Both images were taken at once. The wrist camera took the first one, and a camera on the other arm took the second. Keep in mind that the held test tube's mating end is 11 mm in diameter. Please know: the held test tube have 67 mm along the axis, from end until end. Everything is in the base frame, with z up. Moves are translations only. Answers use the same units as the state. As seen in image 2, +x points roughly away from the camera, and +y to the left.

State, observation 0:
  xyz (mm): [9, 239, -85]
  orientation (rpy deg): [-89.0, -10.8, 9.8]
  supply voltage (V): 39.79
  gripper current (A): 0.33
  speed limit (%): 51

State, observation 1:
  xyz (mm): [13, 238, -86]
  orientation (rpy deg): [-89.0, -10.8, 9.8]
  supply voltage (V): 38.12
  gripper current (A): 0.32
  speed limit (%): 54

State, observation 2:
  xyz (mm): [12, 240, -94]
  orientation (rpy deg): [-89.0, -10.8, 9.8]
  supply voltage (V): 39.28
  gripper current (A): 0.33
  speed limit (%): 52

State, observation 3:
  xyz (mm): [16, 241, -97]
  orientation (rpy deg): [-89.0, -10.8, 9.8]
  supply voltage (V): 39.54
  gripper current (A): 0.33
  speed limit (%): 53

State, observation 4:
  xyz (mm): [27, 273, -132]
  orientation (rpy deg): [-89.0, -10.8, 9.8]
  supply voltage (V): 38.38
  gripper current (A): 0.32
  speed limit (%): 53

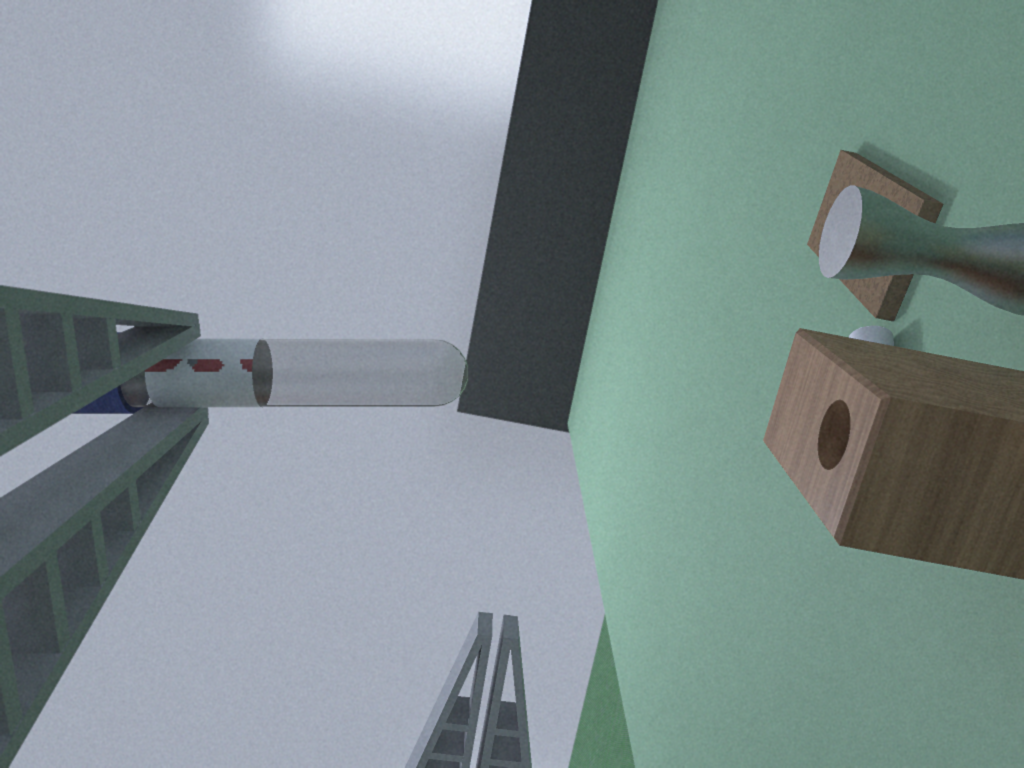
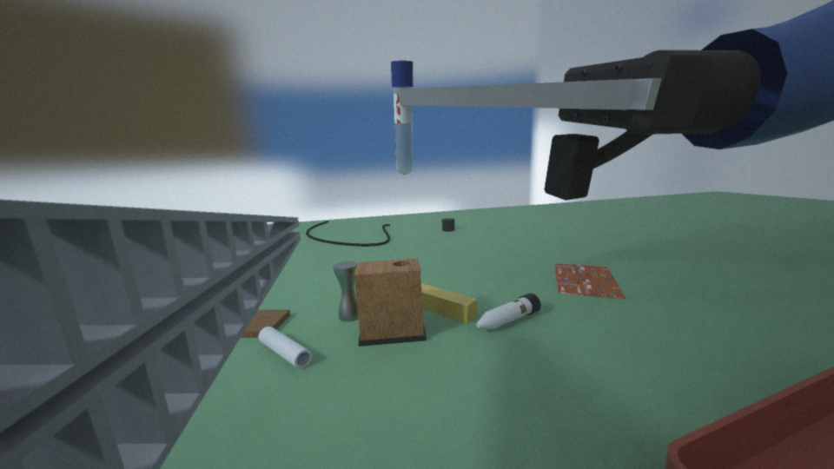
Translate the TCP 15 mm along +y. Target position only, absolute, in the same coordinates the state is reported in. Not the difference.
[27, 288, -132]
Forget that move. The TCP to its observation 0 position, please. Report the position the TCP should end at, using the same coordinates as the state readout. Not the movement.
[9, 239, -85]
